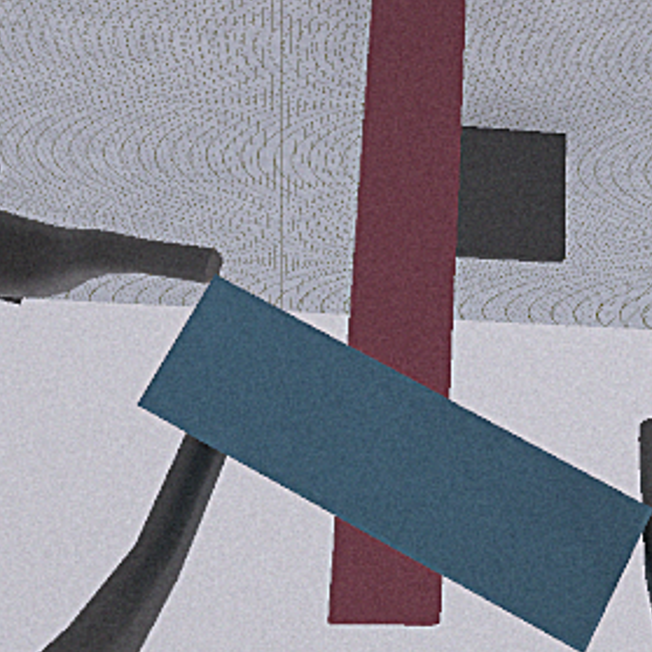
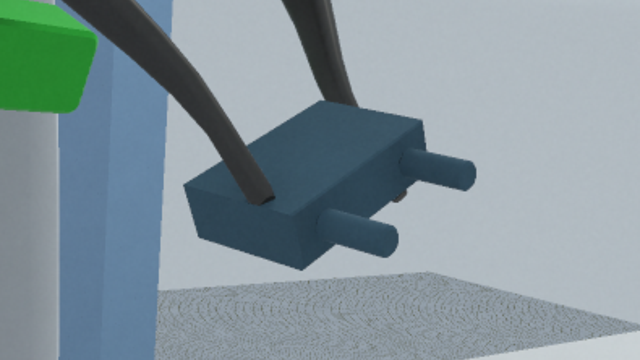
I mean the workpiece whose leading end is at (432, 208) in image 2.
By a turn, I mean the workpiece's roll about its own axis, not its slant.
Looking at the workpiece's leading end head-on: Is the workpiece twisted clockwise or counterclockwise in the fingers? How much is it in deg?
27 degrees counterclockwise

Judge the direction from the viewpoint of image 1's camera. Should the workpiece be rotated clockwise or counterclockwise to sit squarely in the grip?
counterclockwise

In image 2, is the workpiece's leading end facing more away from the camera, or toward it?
toward

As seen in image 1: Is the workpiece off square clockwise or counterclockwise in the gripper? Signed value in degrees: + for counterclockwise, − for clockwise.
-27

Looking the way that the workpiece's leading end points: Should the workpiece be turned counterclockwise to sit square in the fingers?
yes
